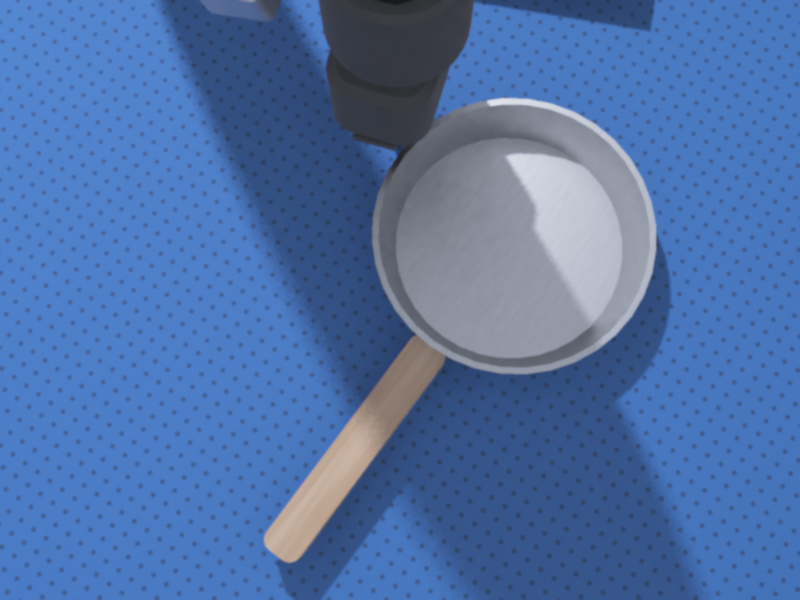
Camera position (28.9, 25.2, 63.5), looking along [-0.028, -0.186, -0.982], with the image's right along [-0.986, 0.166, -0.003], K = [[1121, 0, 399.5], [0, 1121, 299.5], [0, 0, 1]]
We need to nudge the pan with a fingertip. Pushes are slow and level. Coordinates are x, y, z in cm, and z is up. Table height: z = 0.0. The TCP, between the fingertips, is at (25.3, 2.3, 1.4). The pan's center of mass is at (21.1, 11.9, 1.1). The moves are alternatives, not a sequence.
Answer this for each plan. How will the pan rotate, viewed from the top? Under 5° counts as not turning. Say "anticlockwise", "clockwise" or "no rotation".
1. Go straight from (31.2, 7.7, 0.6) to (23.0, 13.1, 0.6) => anticlockwise
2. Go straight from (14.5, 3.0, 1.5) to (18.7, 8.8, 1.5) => no rotation
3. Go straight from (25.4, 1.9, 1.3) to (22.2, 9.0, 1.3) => no rotation
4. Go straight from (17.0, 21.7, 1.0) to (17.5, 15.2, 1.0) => anticlockwise
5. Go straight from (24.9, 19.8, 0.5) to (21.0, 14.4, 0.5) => anticlockwise
